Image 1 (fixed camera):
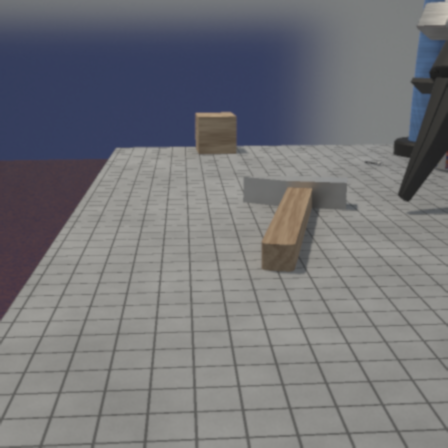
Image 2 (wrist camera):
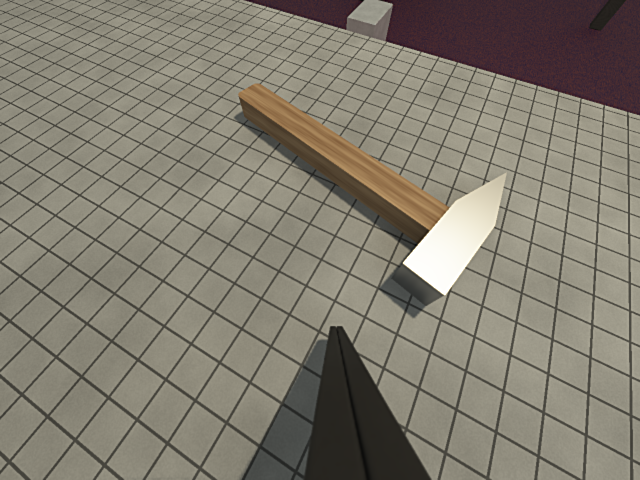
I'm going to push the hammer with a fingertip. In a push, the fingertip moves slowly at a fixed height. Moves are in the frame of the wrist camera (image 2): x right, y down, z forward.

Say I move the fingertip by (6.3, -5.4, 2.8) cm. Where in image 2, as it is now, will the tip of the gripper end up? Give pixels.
(435, 232)

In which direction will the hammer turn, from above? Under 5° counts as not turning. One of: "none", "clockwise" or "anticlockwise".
none

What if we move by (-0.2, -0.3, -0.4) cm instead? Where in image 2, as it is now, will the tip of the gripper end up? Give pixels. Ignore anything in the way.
(332, 331)

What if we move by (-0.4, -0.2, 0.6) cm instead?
(328, 328)

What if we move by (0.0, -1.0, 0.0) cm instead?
(335, 317)

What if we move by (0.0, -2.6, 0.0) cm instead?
(335, 284)
